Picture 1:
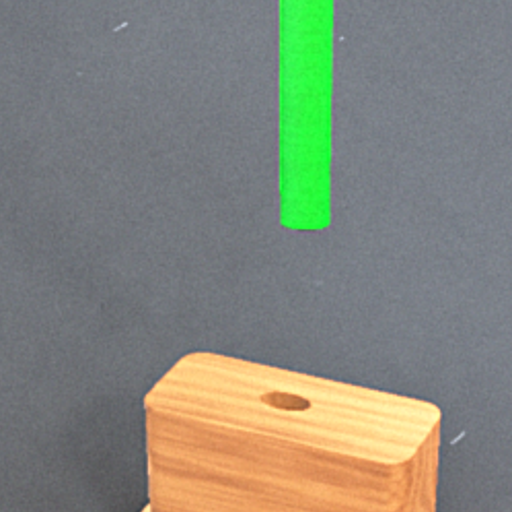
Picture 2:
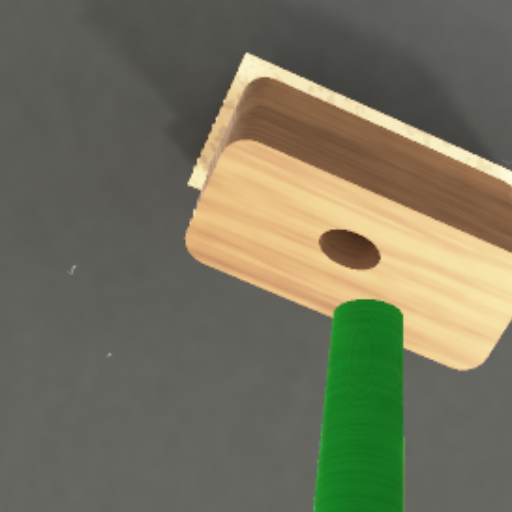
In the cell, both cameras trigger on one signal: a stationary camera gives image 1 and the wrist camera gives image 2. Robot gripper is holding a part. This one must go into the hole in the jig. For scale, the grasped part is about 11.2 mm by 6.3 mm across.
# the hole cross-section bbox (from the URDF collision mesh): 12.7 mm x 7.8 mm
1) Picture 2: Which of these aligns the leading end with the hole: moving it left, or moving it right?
left
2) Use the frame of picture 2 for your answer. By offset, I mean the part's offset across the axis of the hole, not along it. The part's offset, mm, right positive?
4.0 mm
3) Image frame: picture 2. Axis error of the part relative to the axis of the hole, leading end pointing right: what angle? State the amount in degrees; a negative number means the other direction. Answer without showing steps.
0
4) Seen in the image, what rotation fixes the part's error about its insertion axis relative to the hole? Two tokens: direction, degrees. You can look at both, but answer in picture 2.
clockwise 23
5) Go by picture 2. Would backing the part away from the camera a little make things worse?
No
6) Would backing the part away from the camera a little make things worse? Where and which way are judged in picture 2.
No
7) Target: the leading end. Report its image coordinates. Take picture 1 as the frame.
[304, 225]
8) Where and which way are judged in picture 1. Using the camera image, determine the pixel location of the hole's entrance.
[285, 401]
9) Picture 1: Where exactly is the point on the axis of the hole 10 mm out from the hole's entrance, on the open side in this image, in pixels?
[285, 364]
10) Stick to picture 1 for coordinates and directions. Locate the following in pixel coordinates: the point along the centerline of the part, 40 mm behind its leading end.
[306, 55]
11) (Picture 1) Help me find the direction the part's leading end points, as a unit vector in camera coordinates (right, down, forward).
[-0.08, 0.82, 0.56]
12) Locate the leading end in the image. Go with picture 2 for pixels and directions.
[368, 314]
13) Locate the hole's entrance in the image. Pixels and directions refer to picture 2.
[349, 249]
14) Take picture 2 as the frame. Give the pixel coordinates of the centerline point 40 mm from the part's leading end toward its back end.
[360, 481]
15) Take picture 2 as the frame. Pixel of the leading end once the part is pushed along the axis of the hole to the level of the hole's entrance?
[373, 201]
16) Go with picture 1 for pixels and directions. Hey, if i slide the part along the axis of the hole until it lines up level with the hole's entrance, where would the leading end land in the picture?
[303, 378]
